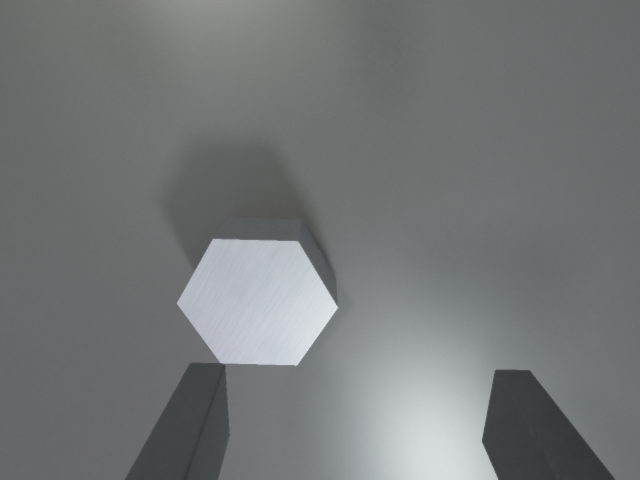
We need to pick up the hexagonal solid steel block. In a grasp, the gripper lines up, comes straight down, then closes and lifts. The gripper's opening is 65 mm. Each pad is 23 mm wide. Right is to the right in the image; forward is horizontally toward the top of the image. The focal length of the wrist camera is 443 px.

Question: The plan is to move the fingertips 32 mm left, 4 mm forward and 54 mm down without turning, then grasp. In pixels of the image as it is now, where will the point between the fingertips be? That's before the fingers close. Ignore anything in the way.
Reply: (259, 291)

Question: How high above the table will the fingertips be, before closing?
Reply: 12 mm

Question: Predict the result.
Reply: It's held firmly, and lifts cleanly.
